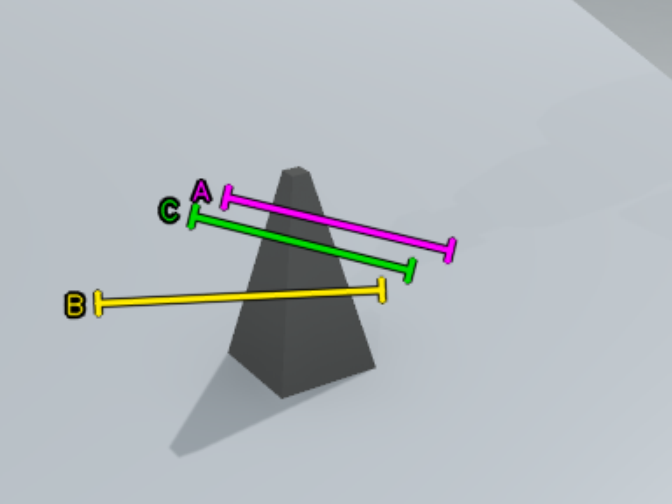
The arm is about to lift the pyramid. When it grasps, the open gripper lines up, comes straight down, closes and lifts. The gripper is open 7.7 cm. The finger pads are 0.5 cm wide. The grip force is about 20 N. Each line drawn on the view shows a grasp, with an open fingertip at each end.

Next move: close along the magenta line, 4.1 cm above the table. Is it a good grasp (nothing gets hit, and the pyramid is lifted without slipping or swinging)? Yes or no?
No
